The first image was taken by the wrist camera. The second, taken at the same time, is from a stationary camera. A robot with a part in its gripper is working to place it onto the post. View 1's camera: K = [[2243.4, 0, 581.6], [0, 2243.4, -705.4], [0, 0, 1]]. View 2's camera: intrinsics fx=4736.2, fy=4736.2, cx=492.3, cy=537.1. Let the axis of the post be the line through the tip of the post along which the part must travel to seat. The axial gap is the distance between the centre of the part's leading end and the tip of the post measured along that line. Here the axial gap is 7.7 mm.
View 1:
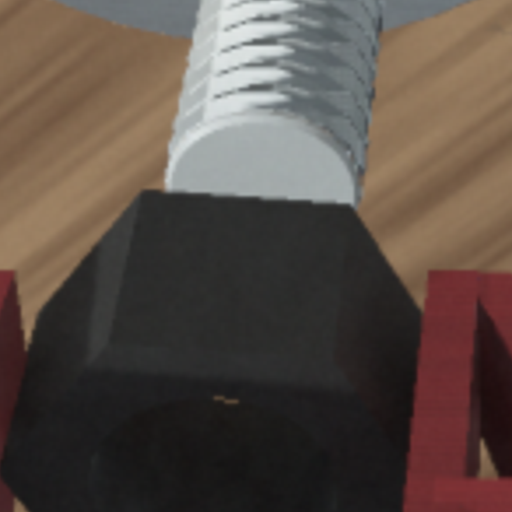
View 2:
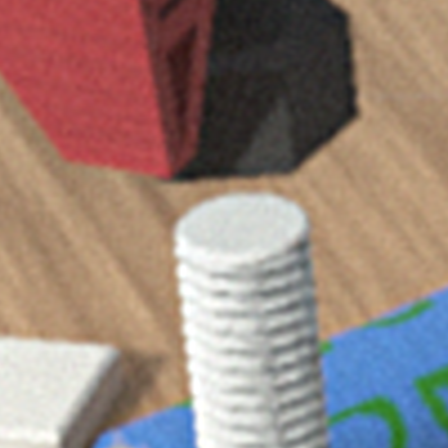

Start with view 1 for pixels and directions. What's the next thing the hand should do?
It's lined up and straight, so slide it straight on.
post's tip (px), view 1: (262, 191)
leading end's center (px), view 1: (240, 320)
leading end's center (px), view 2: (231, 129)
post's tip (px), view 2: (242, 224)
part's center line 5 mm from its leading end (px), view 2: (224, 66)
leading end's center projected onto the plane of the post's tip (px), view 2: (241, 223)
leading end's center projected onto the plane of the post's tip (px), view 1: (262, 190)

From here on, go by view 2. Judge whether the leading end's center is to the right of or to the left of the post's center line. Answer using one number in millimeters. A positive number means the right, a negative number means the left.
-0.1
